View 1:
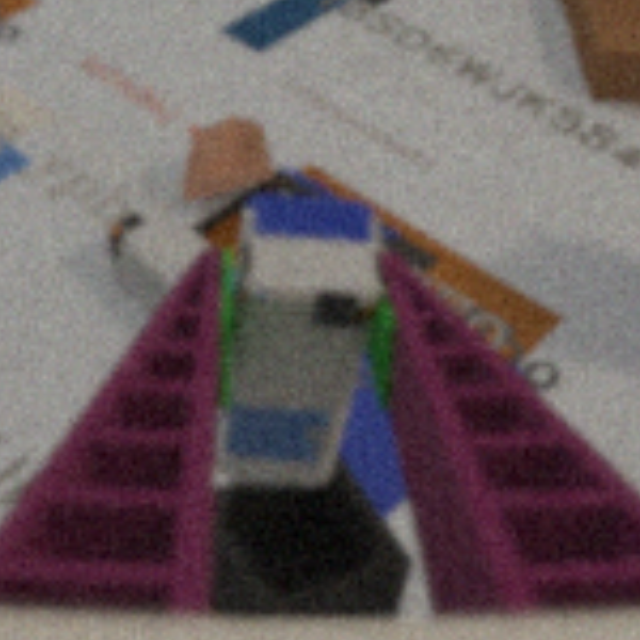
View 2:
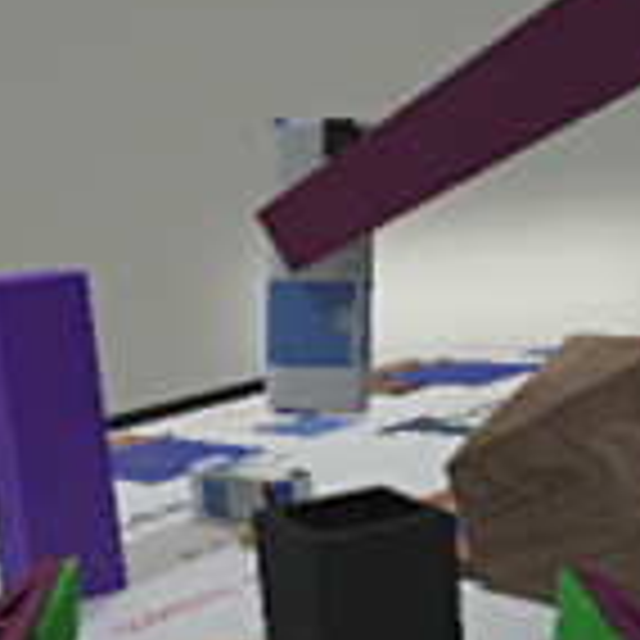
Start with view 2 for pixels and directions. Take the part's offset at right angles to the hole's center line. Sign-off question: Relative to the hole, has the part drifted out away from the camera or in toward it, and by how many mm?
In toward the camera, 5.1 mm
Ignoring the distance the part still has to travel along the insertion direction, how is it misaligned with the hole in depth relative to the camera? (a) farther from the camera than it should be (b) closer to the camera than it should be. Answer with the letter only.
b
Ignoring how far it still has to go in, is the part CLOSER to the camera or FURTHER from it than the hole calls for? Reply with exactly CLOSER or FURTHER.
CLOSER
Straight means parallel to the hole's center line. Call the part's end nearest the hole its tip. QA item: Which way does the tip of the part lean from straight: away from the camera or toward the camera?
The tip leans 2° toward the camera.
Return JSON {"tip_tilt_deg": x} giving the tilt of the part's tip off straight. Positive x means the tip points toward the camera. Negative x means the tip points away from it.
{"tip_tilt_deg": 2}
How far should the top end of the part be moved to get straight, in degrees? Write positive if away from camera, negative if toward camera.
-2°
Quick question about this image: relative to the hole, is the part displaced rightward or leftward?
It's displaced leftward.
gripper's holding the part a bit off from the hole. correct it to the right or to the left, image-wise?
to the right
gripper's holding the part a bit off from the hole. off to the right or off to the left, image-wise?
to the left
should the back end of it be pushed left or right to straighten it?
left
